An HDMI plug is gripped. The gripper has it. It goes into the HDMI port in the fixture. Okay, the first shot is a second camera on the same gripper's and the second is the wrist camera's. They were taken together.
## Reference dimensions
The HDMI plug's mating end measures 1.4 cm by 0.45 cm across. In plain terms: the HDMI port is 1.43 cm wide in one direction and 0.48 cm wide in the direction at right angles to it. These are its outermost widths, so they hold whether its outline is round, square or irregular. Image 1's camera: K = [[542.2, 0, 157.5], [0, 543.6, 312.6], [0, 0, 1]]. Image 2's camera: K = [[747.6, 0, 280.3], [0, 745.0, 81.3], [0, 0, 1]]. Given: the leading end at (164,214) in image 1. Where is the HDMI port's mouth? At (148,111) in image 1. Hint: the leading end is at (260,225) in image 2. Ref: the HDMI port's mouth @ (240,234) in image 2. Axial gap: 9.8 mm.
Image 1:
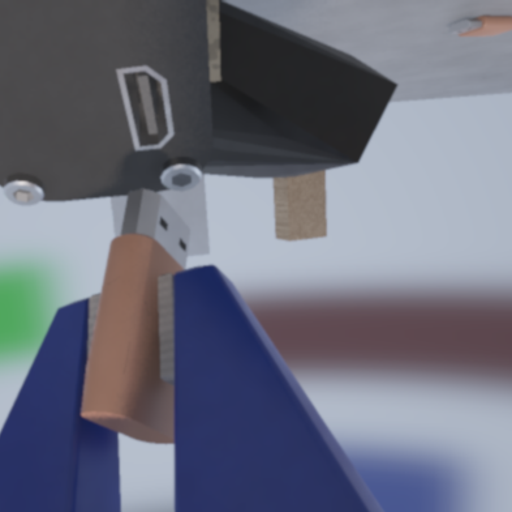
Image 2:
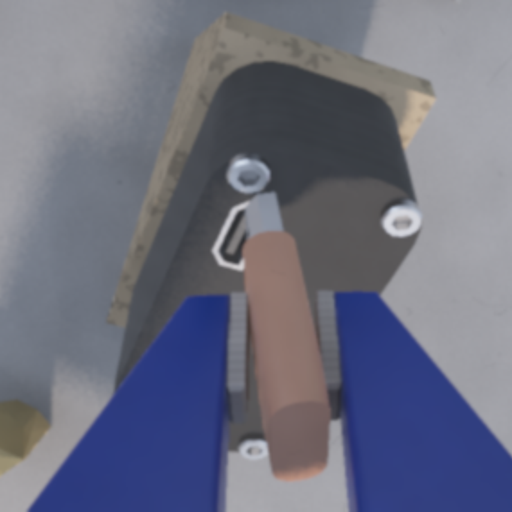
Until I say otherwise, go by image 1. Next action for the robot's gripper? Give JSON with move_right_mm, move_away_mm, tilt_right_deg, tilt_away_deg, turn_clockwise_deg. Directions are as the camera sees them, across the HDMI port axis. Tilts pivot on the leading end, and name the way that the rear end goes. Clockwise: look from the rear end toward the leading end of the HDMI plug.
{"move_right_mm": -1.9, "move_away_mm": -11.7, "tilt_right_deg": 9, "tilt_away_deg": 0, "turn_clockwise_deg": 23}

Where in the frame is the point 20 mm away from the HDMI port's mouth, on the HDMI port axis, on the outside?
(151,228)

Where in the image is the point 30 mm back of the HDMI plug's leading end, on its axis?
(136,400)

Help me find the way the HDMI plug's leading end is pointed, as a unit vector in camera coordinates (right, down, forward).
[0.13, -0.91, 0.40]

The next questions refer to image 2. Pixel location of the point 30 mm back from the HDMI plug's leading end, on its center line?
(294,411)

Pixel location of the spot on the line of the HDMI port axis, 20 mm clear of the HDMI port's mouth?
(236,330)

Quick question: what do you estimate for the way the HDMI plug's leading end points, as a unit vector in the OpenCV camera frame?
[-0.15, -0.59, 0.79]

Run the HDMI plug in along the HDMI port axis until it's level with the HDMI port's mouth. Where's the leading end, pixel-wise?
(261,183)

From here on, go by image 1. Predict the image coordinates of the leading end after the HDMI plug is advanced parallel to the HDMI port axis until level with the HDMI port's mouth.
(162,163)
